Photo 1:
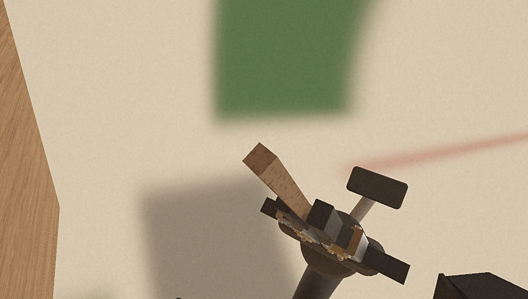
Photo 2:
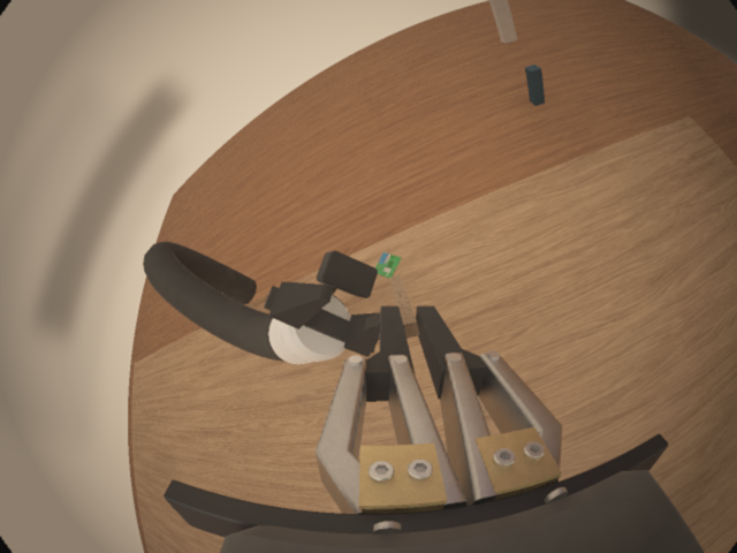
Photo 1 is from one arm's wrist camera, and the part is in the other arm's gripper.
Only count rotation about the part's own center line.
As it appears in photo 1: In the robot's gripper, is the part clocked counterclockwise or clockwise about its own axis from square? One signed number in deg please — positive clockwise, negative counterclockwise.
+16

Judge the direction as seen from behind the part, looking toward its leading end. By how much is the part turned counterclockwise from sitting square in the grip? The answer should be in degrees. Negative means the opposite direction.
+16
